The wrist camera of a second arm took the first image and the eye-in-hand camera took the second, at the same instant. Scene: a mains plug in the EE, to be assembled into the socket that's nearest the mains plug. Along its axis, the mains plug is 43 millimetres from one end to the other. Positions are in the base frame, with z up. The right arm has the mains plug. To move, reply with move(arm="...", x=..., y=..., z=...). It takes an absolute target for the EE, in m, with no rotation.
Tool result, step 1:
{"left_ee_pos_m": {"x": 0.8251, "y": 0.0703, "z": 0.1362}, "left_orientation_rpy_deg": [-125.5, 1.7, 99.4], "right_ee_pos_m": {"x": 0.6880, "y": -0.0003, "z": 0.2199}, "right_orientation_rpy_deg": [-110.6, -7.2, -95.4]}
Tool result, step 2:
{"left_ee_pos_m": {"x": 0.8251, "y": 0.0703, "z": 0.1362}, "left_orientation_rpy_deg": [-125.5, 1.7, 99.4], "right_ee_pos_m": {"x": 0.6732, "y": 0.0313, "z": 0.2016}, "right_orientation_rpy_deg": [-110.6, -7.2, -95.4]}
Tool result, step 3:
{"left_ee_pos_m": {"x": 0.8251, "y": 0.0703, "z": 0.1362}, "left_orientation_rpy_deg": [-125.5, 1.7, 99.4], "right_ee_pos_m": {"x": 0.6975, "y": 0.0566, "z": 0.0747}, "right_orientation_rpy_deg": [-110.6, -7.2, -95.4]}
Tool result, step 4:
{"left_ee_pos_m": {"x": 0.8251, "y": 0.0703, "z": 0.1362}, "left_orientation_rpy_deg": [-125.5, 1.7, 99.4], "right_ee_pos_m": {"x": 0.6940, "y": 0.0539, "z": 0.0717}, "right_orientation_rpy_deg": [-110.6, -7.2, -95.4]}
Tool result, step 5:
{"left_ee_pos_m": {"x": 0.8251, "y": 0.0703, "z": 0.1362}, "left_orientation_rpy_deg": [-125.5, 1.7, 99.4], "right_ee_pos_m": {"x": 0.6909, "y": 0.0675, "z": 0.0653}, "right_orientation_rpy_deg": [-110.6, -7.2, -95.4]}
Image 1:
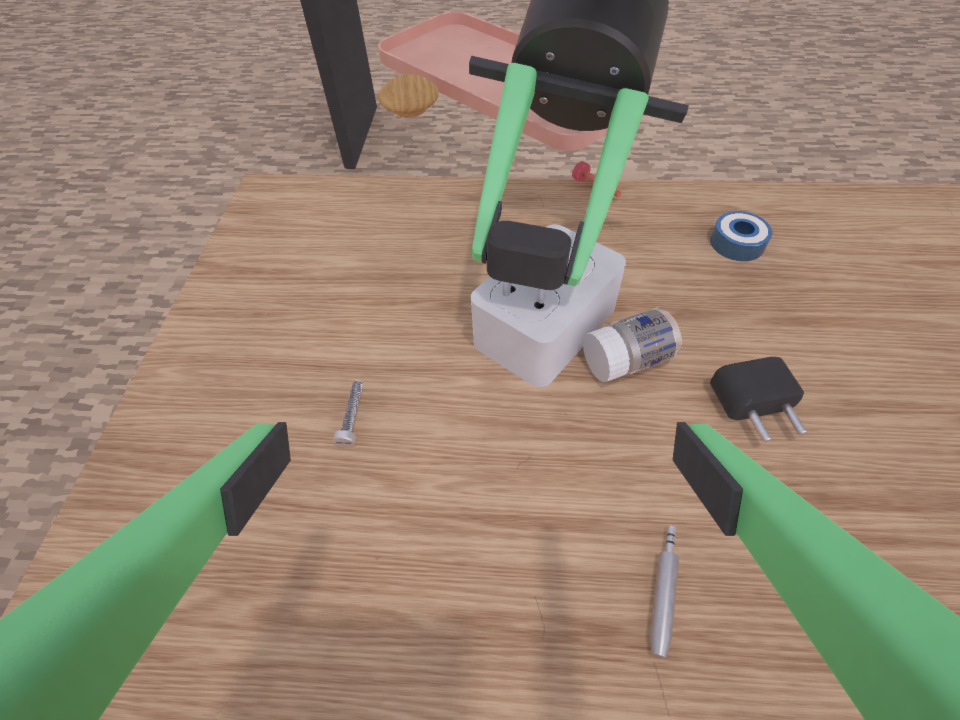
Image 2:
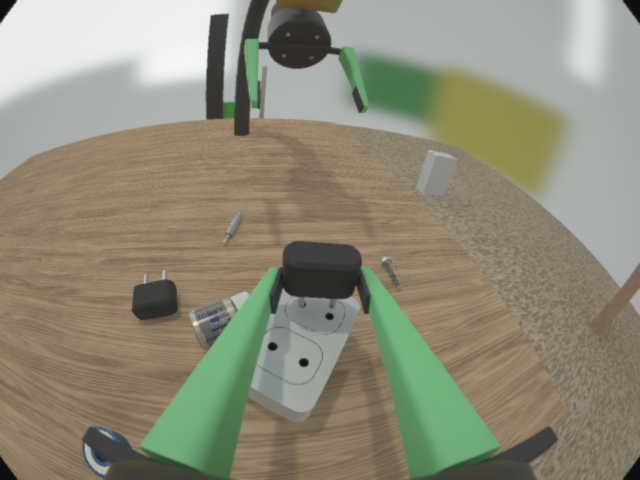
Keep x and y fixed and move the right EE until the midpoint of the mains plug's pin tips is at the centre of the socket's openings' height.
move(arm="right", x=0.6909, y=0.0675, z=0.0634)
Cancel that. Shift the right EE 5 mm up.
move(arm="right", x=0.6909, y=0.0675, z=0.0703)
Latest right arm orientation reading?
[-110.6, -7.2, -95.4]
